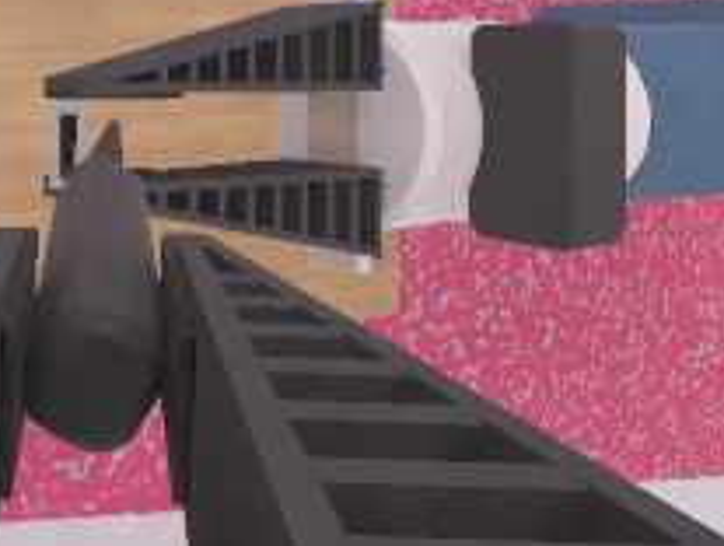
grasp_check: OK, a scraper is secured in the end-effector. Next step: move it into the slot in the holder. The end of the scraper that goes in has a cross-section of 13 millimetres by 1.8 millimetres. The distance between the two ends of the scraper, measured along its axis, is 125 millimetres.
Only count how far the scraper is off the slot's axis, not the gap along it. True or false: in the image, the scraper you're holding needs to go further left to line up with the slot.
True
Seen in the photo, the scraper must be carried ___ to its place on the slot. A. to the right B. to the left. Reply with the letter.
B
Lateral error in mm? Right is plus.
7.3 mm
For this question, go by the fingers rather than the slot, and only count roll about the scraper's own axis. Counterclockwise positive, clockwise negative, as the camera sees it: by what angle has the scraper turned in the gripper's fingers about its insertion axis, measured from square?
-28°
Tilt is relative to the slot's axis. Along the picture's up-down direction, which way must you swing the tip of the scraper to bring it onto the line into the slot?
Downward
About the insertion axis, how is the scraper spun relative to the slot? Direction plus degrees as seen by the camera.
CW 30°
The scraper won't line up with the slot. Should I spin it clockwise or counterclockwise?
Spin it 30° counterclockwise.
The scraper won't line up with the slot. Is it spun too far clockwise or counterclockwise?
It's spun 30° too far clockwise.
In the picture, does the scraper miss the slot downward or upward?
It misses upward in the picture.
